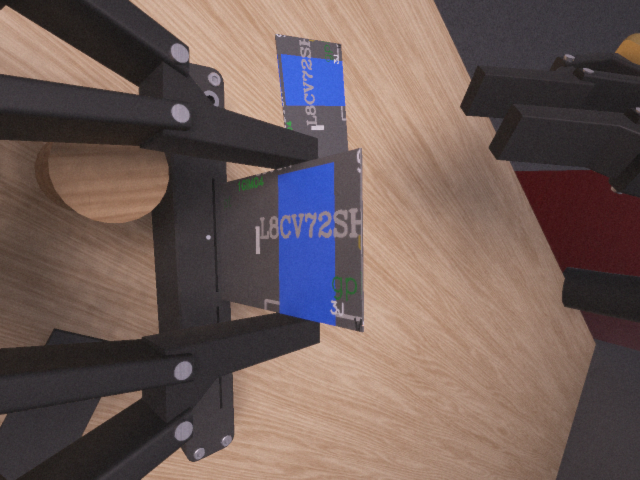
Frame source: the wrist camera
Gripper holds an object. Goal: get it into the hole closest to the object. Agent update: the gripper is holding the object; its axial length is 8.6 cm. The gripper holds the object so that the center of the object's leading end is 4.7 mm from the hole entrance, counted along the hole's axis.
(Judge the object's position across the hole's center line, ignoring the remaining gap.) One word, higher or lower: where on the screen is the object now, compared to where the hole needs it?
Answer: lower
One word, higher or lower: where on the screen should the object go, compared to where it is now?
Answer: higher
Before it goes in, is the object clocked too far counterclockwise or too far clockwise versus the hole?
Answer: clockwise
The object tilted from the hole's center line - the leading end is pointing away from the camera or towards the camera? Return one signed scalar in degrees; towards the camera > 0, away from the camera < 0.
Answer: 1
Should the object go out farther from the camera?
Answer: No
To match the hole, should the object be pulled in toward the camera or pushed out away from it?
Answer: Pulled in
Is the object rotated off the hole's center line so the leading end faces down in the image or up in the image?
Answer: down
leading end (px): x=221, y=241
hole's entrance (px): x=215, y=236
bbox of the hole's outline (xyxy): [211, 180, 218, 290]
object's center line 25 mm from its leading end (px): x=250, y=241
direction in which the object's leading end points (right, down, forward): [-0.68, 0.01, 0.73]
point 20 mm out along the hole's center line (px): x=234, y=242
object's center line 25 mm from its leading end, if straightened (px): x=247, y=249
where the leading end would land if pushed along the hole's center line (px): x=217, y=240
